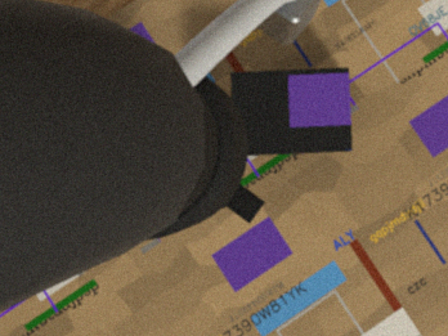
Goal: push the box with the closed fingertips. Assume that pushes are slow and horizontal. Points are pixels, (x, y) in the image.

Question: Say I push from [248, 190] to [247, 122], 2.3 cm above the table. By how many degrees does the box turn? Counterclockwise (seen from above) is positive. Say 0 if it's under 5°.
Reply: -30
